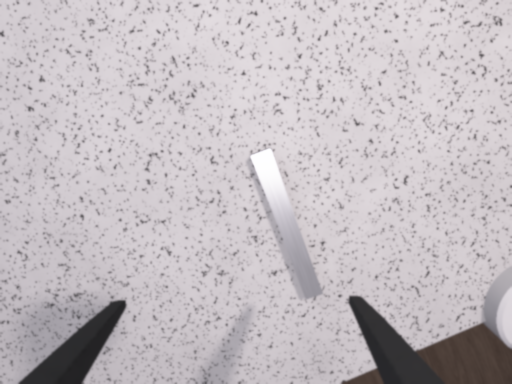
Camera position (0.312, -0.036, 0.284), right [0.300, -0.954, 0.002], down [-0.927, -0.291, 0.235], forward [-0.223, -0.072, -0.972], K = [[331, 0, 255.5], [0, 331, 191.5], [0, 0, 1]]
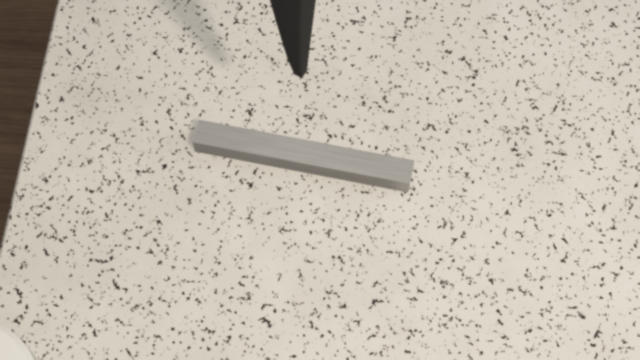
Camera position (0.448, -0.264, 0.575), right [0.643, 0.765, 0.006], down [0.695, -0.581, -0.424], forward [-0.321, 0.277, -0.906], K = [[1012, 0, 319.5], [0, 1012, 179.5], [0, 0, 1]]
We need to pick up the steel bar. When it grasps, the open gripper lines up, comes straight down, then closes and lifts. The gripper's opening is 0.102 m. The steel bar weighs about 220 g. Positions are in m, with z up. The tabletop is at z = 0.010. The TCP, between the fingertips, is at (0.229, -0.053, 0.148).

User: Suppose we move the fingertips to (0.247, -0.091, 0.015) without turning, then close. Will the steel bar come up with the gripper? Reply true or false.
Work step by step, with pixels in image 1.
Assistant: Open fingertips: (234, 208) and (355, 206)
Their height above the table: 0.005 m
Way in: clear.
The fingers overlap it by 0.008 m from their tips.
Width at the pads: 0.017 m
Once gripped, the pads press on it about 10° from head-on.
Weight: about 220 g
Center of mass: (288, 225), 0.016 m horizontally from the middle of where it's gripped
The pads can hold that.
Answer: true

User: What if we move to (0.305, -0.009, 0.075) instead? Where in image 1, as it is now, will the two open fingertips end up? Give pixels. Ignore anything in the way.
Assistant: (127, 112) and (294, 109)

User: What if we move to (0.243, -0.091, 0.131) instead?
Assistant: (218, 282) and (419, 278)

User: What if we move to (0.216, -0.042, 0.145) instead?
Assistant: (100, 317) and (315, 313)

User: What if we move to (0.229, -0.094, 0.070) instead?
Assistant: (226, 256) and (373, 253)
